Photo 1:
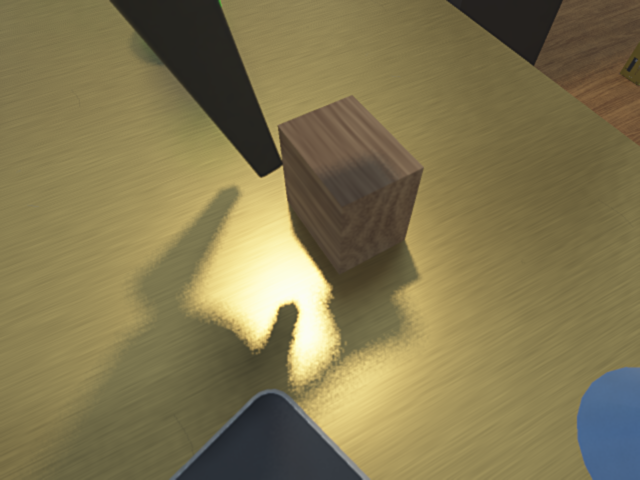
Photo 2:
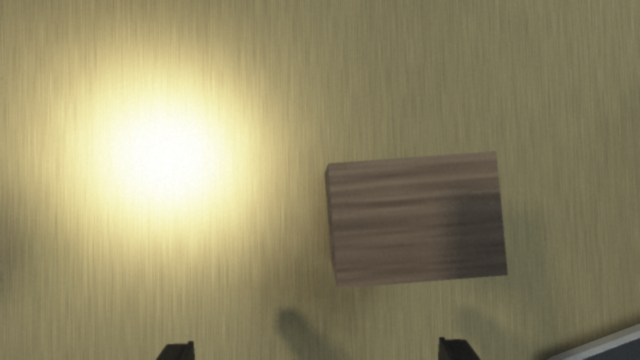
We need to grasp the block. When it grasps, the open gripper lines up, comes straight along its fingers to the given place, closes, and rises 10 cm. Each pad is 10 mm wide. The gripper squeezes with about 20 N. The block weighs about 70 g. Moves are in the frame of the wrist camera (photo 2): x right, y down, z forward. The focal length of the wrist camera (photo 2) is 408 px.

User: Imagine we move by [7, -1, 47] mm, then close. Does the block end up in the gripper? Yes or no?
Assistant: No

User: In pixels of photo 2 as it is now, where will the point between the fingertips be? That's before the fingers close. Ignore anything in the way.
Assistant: [335, 302]

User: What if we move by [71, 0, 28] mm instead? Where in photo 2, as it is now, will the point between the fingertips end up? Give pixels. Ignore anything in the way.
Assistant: [515, 320]

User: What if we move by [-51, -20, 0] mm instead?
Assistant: [141, 283]

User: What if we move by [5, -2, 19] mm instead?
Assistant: [332, 323]

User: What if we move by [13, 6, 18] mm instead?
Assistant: [356, 347]
